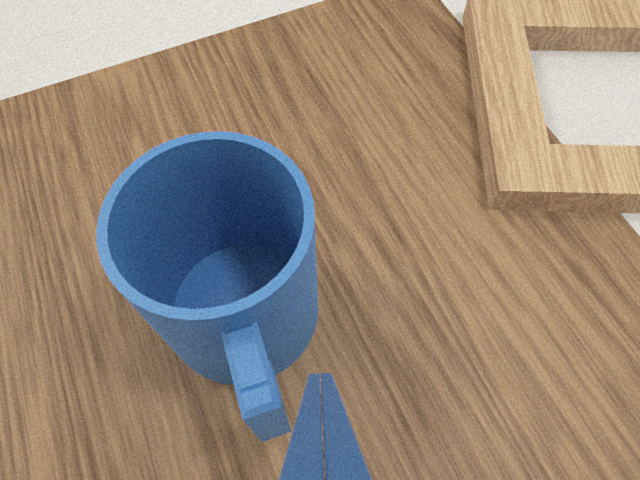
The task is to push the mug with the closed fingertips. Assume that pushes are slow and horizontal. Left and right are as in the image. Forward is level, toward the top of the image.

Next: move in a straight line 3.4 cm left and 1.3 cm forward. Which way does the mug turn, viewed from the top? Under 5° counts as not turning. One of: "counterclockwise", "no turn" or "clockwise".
clockwise

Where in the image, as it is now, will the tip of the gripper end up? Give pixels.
(216, 338)

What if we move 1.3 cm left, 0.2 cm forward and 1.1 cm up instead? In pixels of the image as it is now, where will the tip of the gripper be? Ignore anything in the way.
(276, 362)

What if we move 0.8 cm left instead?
(294, 378)

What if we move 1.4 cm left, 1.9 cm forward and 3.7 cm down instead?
(286, 351)

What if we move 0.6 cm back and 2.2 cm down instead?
(321, 411)

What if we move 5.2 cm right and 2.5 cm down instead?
(466, 394)

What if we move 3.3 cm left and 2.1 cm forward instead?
(220, 316)
